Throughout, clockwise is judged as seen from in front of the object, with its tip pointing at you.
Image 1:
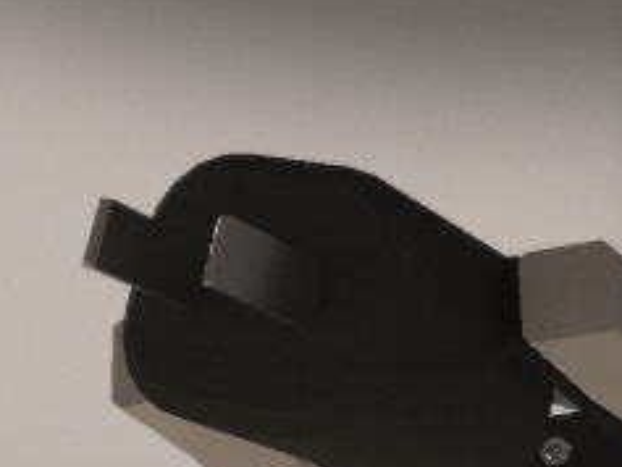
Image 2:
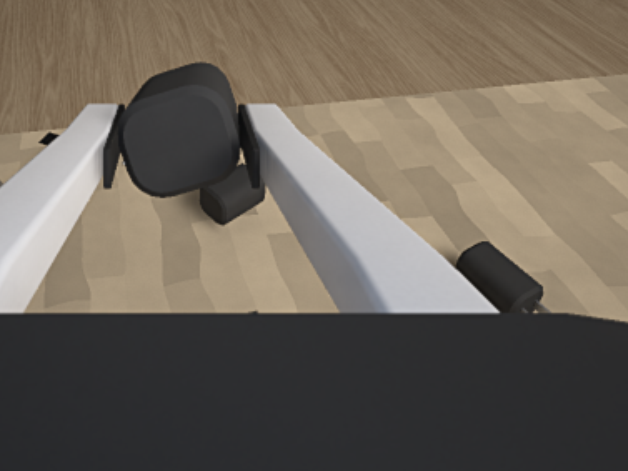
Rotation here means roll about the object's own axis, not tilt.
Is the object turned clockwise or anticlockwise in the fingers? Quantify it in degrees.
Clockwise, 18°

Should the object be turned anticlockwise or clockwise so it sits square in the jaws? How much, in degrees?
Anticlockwise, 18°
